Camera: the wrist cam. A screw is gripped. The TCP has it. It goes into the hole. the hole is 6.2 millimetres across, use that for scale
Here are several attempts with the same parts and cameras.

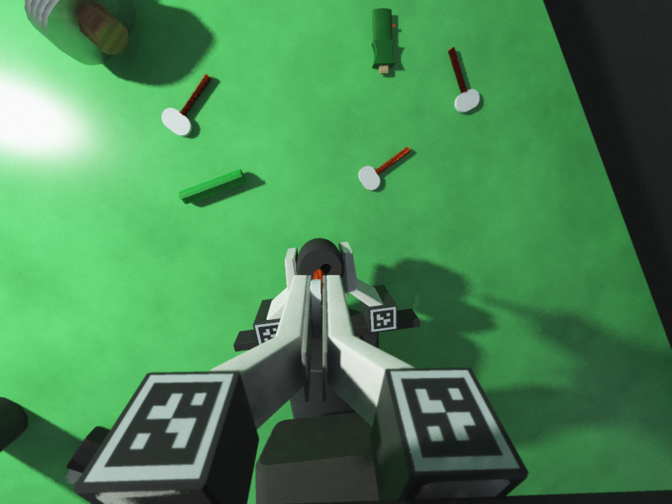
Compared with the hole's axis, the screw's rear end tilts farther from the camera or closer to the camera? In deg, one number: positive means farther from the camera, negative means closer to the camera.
-0.3
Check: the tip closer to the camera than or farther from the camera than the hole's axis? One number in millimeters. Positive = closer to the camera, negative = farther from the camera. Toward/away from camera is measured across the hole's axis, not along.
2
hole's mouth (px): (325, 269)

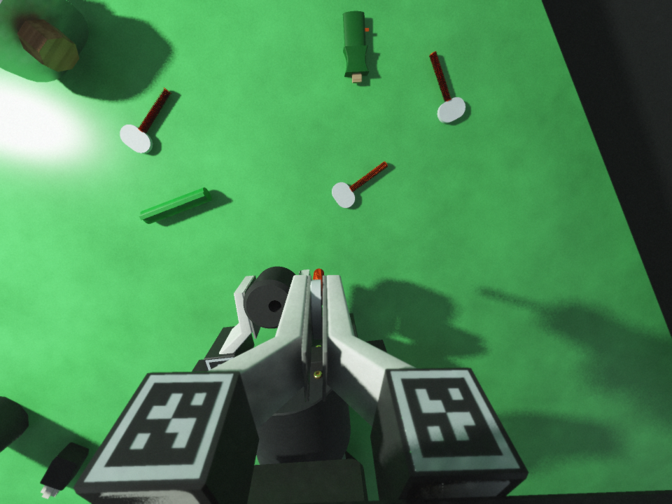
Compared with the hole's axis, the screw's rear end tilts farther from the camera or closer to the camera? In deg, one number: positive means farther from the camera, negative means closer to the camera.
0.0
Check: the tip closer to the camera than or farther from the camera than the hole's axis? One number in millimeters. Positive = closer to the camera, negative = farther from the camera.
22
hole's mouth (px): (275, 306)

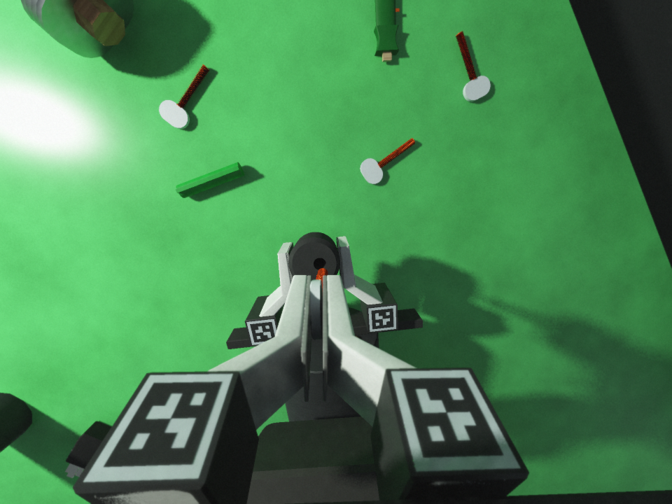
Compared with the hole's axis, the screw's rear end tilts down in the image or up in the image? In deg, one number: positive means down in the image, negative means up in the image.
1.6
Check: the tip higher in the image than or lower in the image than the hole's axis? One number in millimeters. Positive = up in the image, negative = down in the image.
-3
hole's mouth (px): (319, 263)

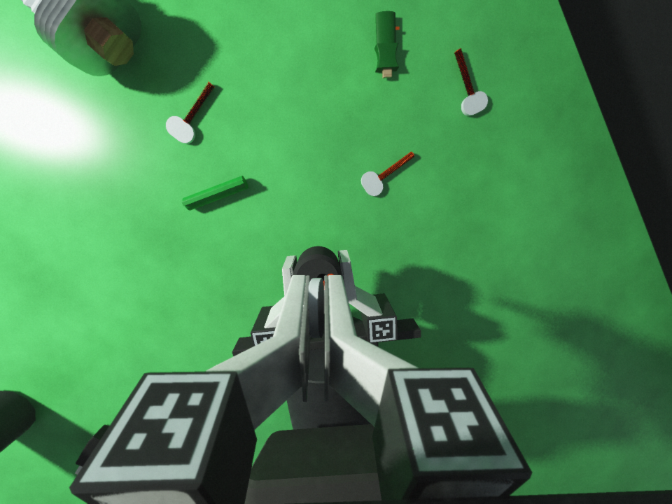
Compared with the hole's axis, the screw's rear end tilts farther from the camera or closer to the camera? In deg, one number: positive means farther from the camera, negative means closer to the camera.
-3.9
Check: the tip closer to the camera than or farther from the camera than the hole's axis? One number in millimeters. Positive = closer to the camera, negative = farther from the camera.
4
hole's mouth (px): (322, 279)

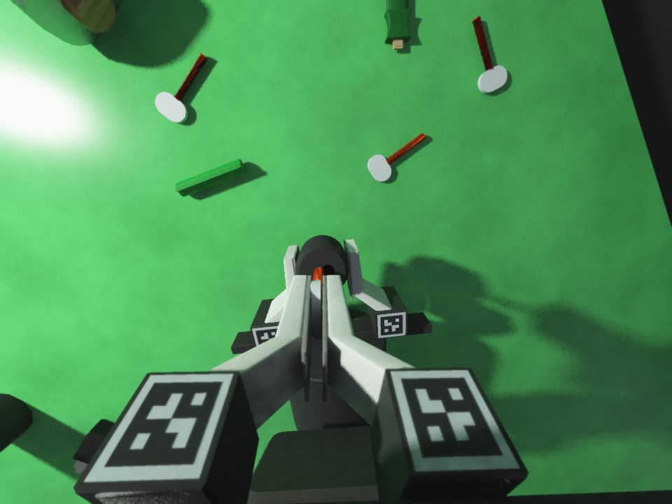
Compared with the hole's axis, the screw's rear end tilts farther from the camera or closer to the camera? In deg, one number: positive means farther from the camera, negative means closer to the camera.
0.0
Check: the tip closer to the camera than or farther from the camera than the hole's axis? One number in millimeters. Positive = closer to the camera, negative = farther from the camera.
0
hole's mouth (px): (328, 271)

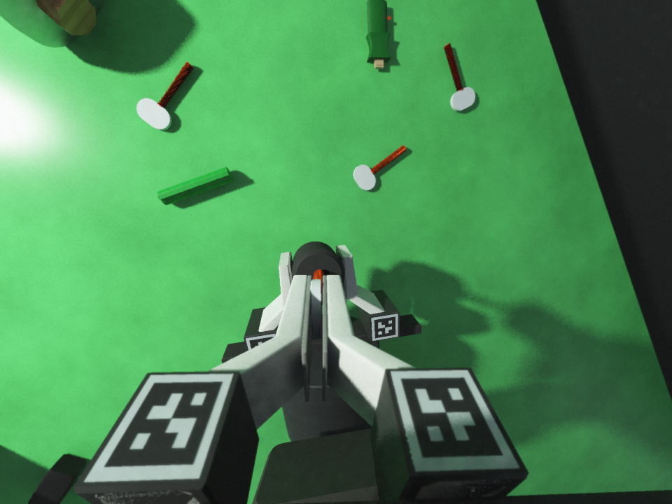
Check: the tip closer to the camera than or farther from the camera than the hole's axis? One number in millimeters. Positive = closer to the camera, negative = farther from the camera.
2
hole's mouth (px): (324, 275)

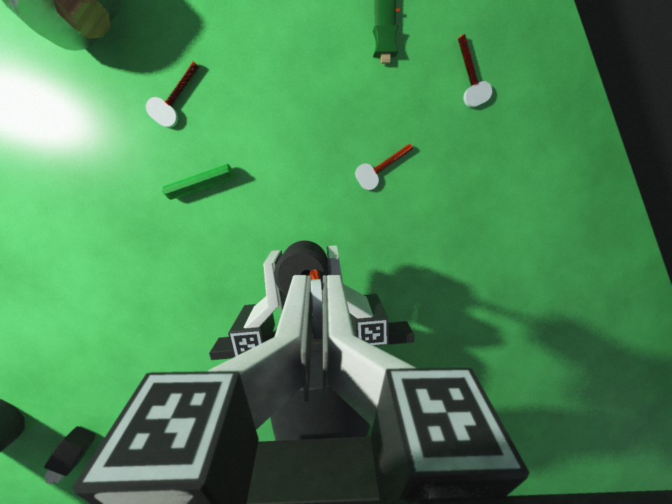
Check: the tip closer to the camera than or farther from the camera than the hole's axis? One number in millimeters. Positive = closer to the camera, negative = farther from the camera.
2
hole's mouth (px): (307, 276)

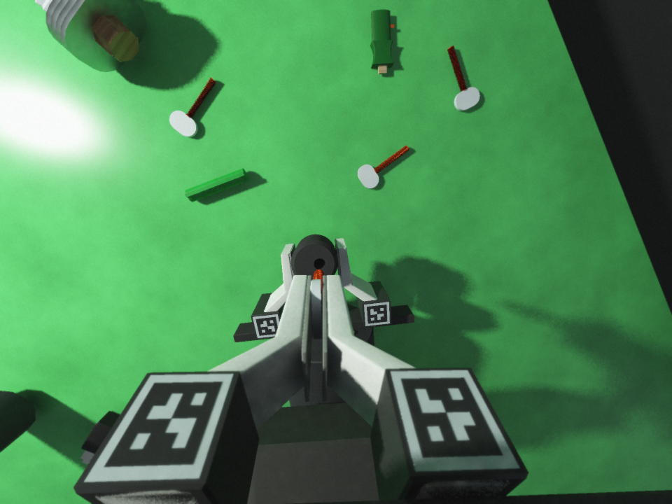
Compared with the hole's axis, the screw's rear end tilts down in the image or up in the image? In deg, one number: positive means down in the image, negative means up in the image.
0.0
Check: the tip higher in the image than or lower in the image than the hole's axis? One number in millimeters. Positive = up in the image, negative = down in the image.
0
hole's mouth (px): (319, 264)
